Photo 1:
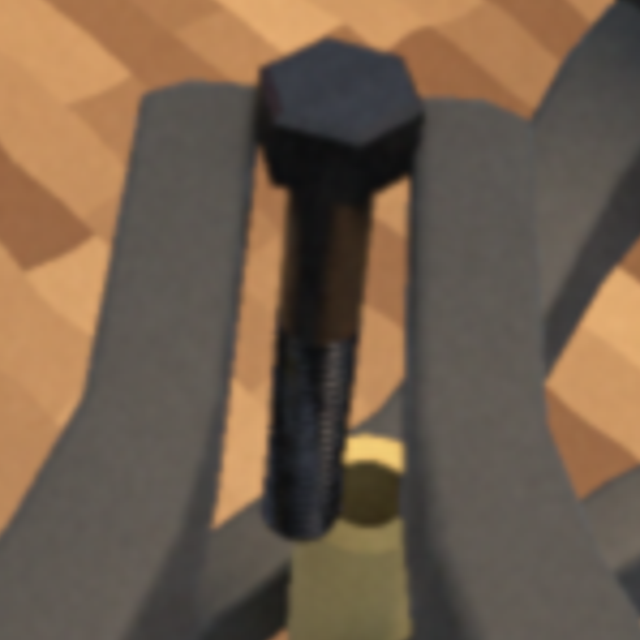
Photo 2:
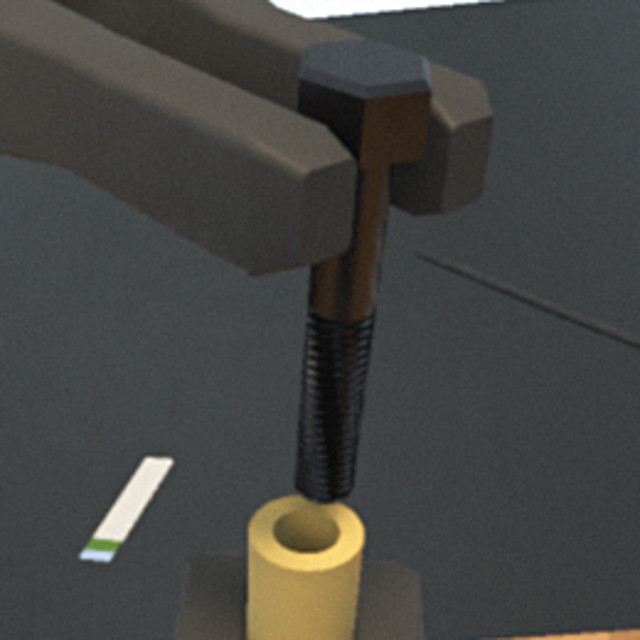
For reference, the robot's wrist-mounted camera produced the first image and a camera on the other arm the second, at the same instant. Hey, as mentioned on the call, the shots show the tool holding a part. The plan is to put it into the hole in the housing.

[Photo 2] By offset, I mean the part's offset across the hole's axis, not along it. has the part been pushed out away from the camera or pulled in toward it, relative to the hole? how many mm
pushed out away from the camera, 3.8 mm

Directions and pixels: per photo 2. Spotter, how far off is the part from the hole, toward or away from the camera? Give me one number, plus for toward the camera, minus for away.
-3.8 mm

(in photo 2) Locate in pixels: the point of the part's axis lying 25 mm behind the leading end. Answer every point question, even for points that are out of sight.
(362, 100)

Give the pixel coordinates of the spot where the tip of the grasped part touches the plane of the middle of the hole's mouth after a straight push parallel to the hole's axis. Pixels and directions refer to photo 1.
(299, 521)

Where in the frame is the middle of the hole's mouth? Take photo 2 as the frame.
(306, 531)

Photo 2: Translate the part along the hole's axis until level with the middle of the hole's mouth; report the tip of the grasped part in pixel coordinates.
(323, 494)

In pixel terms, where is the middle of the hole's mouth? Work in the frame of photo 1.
(367, 493)

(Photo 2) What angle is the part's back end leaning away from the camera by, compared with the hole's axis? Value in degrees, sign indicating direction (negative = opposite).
-3

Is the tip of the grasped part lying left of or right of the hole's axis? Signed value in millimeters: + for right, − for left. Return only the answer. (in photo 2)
0.9

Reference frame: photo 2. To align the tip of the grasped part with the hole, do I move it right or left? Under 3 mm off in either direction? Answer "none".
none

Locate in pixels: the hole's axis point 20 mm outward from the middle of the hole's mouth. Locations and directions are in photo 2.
(324, 230)

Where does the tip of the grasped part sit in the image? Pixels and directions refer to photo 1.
(300, 512)

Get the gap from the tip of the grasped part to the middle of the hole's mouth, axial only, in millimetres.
0.7 mm

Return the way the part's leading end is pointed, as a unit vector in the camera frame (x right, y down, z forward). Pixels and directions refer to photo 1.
[-0.11, 0.79, 0.60]

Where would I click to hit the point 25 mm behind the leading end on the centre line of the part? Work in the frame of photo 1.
(338, 116)

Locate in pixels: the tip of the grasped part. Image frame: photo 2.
(323, 486)

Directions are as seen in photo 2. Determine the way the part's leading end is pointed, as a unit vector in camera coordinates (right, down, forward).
[-0.09, 0.73, 0.68]

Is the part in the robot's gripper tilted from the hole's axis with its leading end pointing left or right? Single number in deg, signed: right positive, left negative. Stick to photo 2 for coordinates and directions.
-1

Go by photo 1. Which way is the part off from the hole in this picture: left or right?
left
